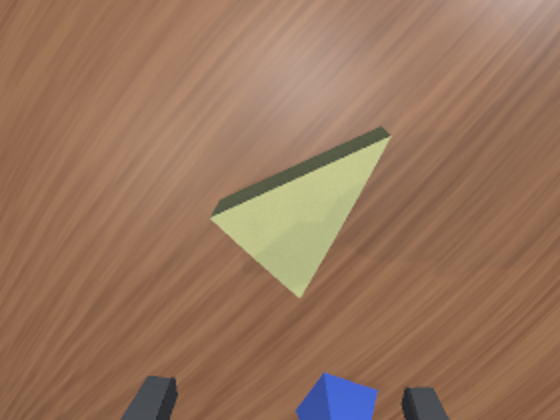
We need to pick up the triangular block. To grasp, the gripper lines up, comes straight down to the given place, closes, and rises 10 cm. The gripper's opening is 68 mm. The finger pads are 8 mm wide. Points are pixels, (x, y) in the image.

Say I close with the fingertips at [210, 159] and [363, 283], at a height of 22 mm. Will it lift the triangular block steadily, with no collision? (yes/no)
no
